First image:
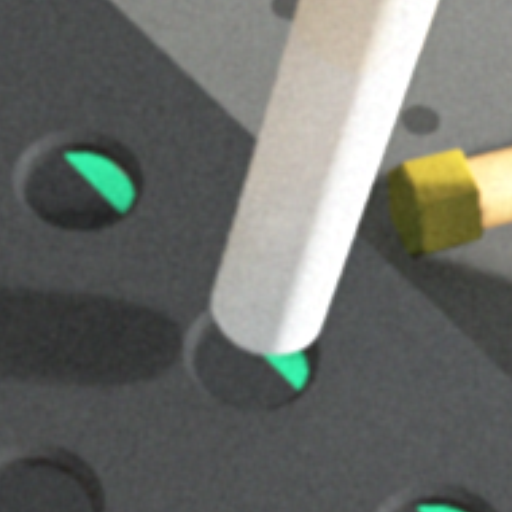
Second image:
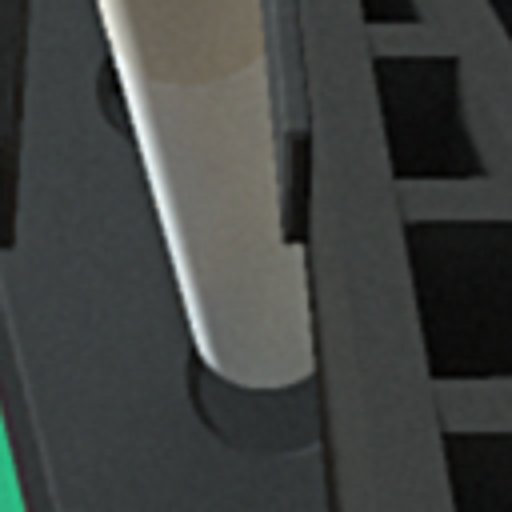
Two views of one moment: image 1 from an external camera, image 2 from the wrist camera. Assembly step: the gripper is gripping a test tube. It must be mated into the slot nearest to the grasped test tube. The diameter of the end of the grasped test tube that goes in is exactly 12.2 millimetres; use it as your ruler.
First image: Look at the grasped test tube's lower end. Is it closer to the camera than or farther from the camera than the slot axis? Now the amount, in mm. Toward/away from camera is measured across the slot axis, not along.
0.1 mm farther
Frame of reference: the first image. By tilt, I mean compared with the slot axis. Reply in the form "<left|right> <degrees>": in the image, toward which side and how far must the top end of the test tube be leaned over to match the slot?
left 7
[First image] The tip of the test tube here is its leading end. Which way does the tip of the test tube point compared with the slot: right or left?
Left
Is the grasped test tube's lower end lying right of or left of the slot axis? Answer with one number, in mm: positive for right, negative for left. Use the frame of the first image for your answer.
0.8
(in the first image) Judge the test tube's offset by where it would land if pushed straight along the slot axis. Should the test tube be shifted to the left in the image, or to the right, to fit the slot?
It should be shifted to the left.
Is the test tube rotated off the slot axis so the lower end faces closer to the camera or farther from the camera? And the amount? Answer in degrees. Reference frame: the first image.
5 degrees closer
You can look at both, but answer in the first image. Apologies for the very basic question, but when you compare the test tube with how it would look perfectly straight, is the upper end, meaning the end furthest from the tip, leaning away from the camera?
Yes
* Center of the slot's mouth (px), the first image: (251,353)
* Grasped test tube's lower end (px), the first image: (264,314)
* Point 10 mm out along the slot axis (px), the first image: (257,303)
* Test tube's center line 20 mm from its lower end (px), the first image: (302,196)
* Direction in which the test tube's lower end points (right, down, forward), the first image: [-0.17, 0.62, 0.77]
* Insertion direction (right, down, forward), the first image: [-0.05, 0.57, 0.82]
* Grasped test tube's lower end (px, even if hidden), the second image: (268,326)
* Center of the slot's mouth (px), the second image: (275,375)
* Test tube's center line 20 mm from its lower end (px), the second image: (239,200)
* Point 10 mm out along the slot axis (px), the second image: (279,316)
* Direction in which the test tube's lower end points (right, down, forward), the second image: [0.14, 0.67, 0.73]
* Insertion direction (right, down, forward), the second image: [-0.01, 0.69, 0.73]
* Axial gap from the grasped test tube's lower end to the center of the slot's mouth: 7.8 mm
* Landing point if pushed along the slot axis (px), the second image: (266,371)
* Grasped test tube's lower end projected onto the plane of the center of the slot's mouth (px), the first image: (258,353)
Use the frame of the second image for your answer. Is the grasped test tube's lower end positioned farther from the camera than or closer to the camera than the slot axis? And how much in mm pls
0.3 mm farther
